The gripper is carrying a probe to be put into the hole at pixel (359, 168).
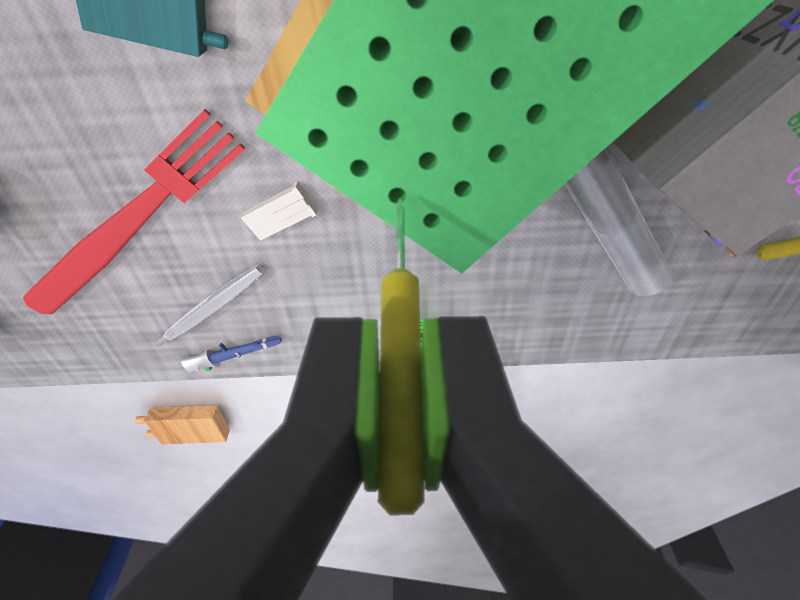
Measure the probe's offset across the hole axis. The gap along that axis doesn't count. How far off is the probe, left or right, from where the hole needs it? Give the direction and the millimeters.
9 mm right

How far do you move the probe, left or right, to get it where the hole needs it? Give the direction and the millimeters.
9 mm left

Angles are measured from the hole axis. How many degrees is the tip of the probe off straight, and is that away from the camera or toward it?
22°, toward the camera

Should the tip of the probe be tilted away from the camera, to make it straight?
Yes

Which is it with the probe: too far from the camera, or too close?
Too far from the camera, 5 mm.

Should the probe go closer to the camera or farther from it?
Closer

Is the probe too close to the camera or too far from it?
Too far
